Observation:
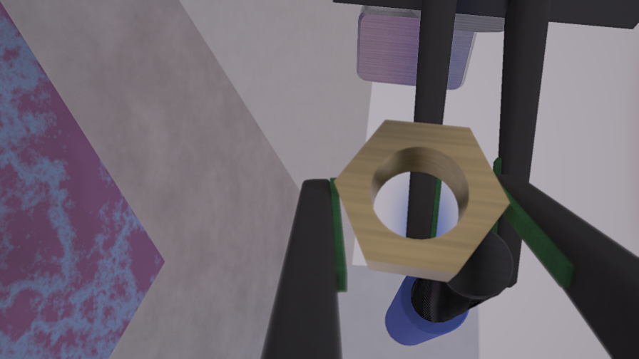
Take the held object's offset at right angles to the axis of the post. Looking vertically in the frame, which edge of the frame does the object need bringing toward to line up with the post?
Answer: The bottom edge
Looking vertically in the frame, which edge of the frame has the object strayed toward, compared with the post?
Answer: The top edge
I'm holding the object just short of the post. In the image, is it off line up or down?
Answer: up
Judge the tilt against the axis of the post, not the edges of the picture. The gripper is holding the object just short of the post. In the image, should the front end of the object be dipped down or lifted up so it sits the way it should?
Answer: down
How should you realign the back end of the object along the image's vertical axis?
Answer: Tilt it up
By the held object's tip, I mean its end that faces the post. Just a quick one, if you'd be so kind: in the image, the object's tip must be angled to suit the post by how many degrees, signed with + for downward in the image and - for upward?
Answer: +4°
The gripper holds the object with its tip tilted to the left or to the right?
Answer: The tip is tilted to the right.
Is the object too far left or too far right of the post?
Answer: left
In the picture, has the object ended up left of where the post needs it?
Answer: Yes
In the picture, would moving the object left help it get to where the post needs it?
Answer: No
